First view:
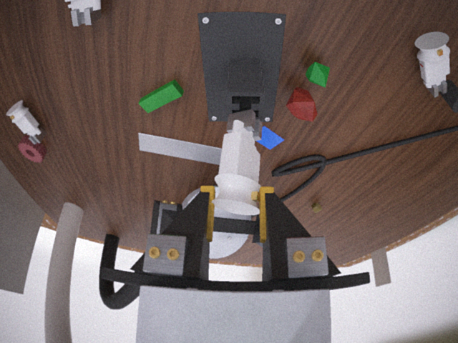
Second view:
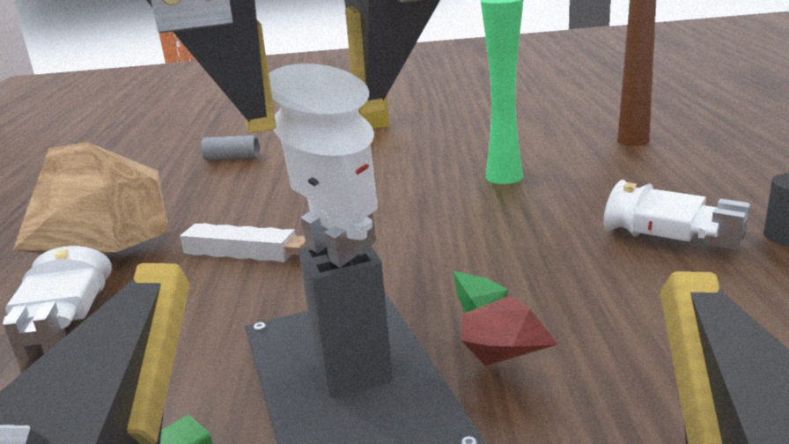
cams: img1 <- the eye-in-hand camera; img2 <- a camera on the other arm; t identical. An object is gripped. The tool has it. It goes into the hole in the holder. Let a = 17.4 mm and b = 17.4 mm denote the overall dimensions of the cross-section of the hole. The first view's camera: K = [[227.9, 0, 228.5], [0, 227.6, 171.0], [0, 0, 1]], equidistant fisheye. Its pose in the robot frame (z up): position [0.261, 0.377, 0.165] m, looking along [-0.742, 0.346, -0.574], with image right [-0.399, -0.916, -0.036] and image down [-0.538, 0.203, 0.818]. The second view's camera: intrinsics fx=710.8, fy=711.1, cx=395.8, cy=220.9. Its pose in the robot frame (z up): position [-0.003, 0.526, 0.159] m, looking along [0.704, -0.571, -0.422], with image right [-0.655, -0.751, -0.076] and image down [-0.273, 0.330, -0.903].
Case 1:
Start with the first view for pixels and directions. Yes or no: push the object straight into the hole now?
No. Swing the object's back end 5 degrees right and 13 degrees toward the camera, pivoting on its tip. Turn it 26 degrees clockwise, as seen from its back end. Shift the object 4.6 mm toward the camera. Then push it straight in.
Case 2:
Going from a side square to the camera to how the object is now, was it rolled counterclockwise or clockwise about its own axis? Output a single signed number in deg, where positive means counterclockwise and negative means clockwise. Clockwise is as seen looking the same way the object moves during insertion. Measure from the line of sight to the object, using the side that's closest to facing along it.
28
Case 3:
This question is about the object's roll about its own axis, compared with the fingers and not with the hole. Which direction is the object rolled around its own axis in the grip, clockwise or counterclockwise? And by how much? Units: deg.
Counterclockwise, 27 degrees
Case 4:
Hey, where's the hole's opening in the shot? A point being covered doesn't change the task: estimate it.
[245, 107]
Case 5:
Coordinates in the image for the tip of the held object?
[245, 118]
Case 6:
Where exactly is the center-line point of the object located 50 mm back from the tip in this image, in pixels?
[238, 194]
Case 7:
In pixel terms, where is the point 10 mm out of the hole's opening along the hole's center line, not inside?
[245, 117]
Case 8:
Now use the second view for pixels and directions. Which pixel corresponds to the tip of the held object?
[341, 244]
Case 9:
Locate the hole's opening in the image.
[339, 255]
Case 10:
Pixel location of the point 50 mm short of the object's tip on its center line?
[318, 111]
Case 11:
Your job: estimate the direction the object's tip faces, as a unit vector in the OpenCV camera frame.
[0.08, 0.77, 0.63]
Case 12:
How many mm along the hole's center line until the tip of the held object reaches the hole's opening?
6.0 mm
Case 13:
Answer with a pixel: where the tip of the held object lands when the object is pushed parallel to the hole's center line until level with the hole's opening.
[343, 261]
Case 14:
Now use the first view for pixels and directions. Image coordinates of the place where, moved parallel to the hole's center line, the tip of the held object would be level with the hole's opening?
[245, 112]
